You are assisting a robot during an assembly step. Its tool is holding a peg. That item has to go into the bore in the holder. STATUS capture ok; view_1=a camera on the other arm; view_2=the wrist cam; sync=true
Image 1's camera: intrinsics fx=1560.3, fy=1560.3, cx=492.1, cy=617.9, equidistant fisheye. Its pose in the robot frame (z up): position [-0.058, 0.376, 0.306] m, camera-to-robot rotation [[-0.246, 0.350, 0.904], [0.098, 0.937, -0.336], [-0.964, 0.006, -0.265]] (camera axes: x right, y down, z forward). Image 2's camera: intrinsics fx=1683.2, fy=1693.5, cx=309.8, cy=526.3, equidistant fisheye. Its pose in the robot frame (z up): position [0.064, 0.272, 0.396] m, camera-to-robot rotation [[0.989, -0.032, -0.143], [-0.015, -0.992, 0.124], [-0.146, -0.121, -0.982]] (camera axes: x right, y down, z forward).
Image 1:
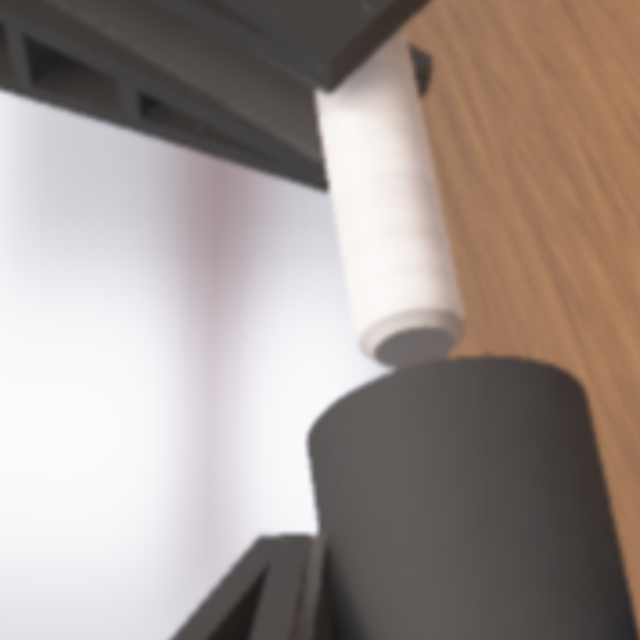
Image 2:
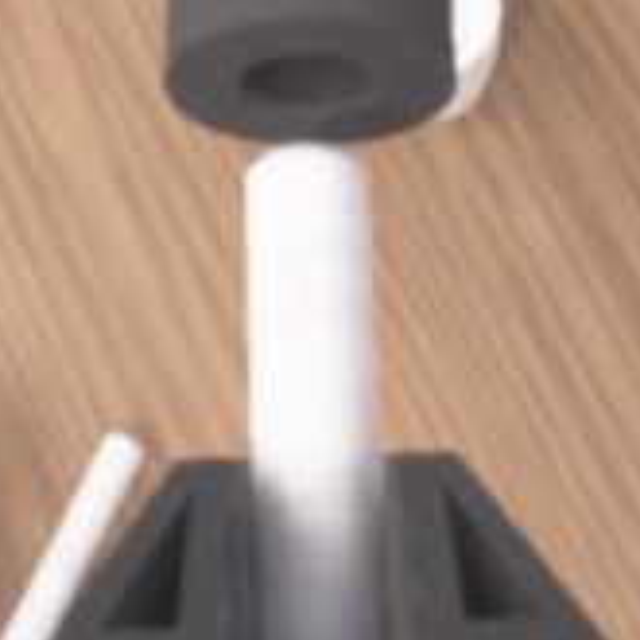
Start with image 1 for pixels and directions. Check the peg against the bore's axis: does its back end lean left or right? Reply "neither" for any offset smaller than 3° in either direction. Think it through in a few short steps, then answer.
Tip at [414, 348]
20 mm back along its center line: [377, 153]
If it were straight, that would be at [379, 149]
The difference has a component of 2.4 px left
At about 11.64 px/mm, that's 2.4 / 11.64 = 0.2 mm
Its back end leans asin(0.2 / 20) = 1° that way, so its tip points right
Final answer: neither
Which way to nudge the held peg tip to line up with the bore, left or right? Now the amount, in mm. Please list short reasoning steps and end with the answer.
Tip at [414, 348], bore at [447, 426]
Gap along the axis ≈ 7.1 mm
Pushed straight in, it lands at [428, 426]
Its miss has a component of 19.0 px left
Scale that way ≈ 12.8 px/mm
Offset = 19.0 / 12.8 = 1.5 mm
Final answer: Right, 1.5 mm
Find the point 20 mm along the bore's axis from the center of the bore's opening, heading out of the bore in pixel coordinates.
[409, 216]
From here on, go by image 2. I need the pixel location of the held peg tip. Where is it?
[307, 163]
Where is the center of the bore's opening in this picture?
[311, 87]
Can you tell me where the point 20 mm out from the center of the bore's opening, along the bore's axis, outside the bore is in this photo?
[312, 336]
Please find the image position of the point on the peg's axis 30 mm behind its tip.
[319, 565]
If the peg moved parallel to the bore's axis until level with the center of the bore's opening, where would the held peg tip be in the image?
[307, 78]
